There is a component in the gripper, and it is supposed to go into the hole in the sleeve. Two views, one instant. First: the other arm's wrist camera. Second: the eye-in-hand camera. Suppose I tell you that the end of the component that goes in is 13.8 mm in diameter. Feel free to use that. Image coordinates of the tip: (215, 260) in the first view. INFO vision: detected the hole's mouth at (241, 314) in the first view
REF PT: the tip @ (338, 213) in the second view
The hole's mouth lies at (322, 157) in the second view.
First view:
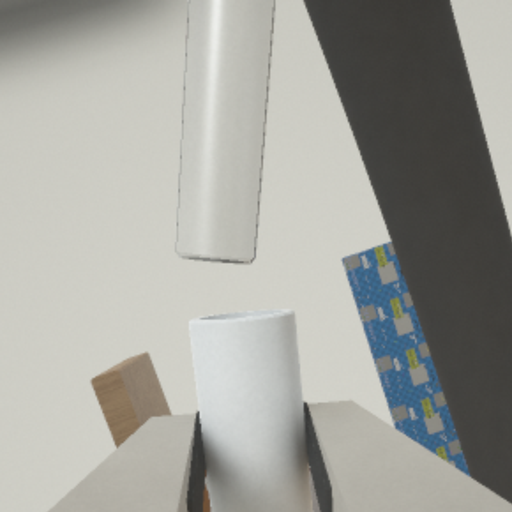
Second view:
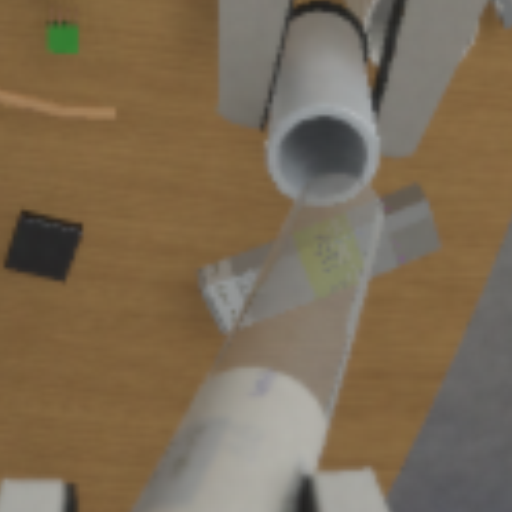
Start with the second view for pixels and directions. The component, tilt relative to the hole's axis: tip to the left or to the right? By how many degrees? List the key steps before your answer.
Tip at (338, 213)
50 mm back along its center line: (268, 397)
If it were straight, that would be at (343, 435)
The difference has a component of 75.2 px to the left
At about 9.54 px/mm, that's 75.2 / 9.54 = 7.9 mm
Its rear end leans asin(7.9 / 50) = 9° that way, so its tip points to the right
Final answer: 9° right

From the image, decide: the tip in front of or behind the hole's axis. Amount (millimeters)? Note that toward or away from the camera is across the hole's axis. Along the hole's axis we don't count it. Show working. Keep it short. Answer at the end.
The second view: tip at (338, 213), hole at (322, 157)
The first view: tip at (215, 260), hole at (241, 314)
Let g be the gap along the axis, d the offset away from the second view's camera, and s the offset to the right in the second view
s ≈ 2.2 mm
In the second view it looks 8.6 mm out along the axis: 0.43 g + 0.9 d - 0.02 s = 8.6
In the first view it looks 9.6 mm out along the axis: 1.0 g + 0.06 d - 0.02 s = 9.6
Solving: g = 9.3 mm, d = 5.1 mm
Final answer: 5.1 mm behind

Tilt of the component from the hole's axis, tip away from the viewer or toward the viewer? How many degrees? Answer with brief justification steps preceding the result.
Tip at (338, 213)
50 mm back along its center line: (268, 397)
If it were straight, that would be at (343, 435)
The difference has a component of 34.2 px toward the viewer
At about 7.01 px/mm, that's 34.2 / 7.01 = 4.9 mm
Its rear end leans asin(4.9 / 50) = 6° that way, so its tip points away from the viewer
Final answer: 6° away

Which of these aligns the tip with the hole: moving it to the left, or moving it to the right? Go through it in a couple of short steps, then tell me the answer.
Tip at (338, 213), hole at (322, 157)
Gap along the axis ≈ 9.4 mm
Pushed straight in, it lands at (337, 185)
Its miss has a component of 14.0 px to the right
Scale that way ≈ 6.27 px/mm
Offset = 14.0 / 6.27 = 2.2 mm
Final answer: left
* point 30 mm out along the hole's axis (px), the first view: (221, 126)
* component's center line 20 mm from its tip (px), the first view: (223, 136)
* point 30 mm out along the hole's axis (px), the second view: (323, 255)
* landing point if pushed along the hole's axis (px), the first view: (221, 315)

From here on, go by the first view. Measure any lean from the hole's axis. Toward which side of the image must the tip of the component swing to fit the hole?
Right

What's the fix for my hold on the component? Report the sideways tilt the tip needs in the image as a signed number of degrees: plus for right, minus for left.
10°
